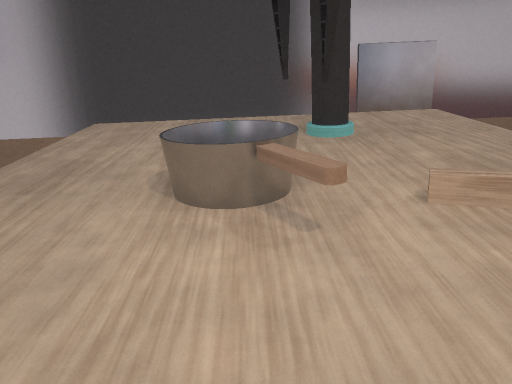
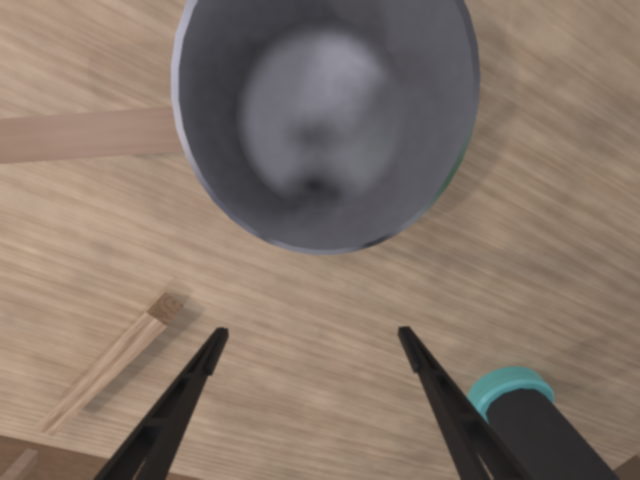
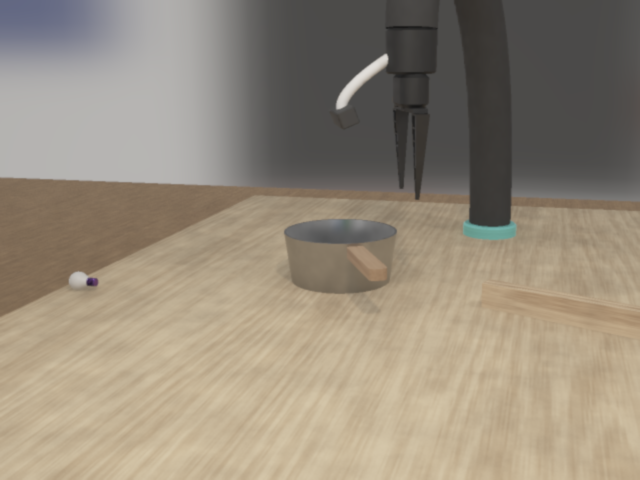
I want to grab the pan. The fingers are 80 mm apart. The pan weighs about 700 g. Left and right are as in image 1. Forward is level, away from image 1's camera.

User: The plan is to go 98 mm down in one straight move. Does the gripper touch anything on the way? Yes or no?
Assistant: No
